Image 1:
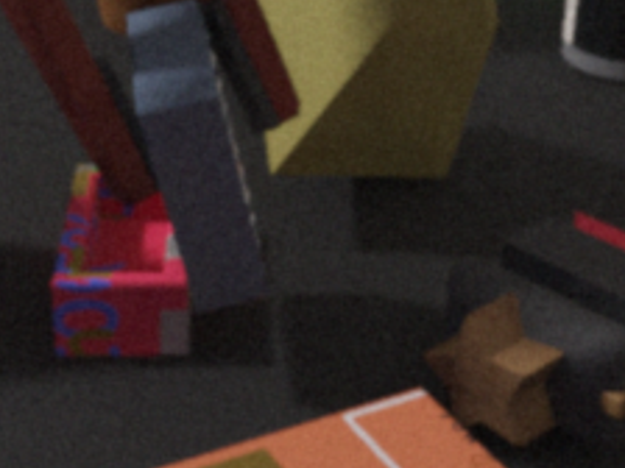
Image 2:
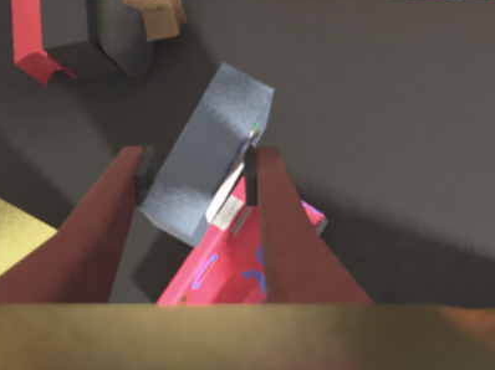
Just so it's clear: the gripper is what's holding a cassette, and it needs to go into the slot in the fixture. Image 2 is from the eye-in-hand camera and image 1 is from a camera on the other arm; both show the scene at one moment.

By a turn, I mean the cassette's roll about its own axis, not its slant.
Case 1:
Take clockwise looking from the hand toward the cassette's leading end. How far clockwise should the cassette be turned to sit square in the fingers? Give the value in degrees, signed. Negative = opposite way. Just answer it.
-29.1
